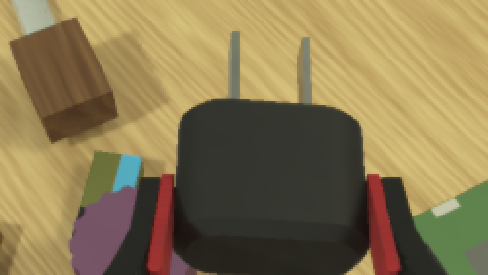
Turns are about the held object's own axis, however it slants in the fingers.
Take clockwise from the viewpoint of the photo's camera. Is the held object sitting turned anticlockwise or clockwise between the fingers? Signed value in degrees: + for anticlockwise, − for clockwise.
-7

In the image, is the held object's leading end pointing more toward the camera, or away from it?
away

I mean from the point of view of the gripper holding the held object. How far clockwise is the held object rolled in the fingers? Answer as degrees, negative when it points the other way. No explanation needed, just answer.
7
